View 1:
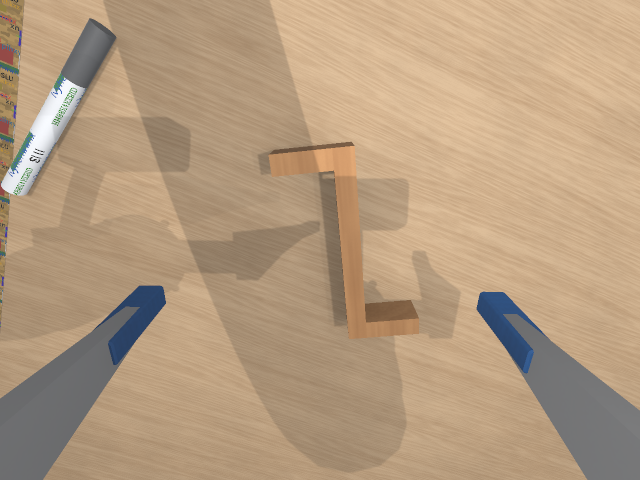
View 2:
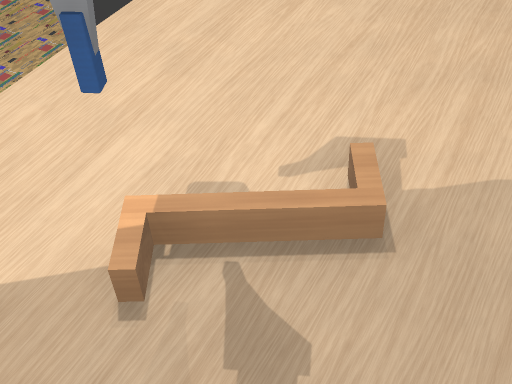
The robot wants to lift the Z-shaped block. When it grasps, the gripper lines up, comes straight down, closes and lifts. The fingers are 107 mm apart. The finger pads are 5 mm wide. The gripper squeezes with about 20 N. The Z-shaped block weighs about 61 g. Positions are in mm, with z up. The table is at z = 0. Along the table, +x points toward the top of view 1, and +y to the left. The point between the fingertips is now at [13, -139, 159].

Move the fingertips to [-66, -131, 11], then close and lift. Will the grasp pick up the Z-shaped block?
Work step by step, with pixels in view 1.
Open fingertips: [248, 285] and [376, 288]
Their height above the table: 11 mm
Way in: clear.
The fingers overlap it by 17 mm from their tips.
Width at the pads: 15 mm
Once gripped, the pads press on it about 10° from head-on.
Weight: about 61 g
Center of mass: [350, 246], 39 mm horizontally from the middle of where it's gripped
The pads can hold that.
Answer: Yes.
